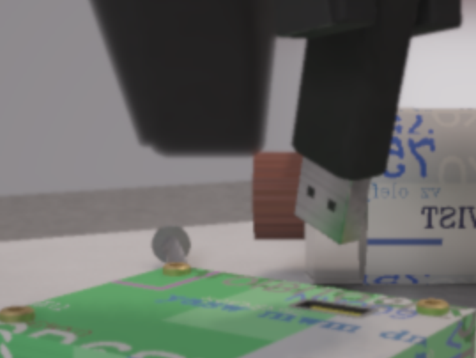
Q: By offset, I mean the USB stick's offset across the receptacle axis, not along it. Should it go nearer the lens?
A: Yes

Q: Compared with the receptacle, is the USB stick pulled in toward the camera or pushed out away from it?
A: Pushed out

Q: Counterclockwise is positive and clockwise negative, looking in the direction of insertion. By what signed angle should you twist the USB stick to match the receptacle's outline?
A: +18°

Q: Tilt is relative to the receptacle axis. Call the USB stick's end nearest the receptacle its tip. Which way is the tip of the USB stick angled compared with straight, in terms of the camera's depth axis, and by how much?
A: Away from the camera, 16°

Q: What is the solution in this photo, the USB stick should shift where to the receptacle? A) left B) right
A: B

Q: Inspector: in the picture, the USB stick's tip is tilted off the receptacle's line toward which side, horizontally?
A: Left

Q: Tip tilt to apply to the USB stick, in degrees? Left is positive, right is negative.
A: -8°
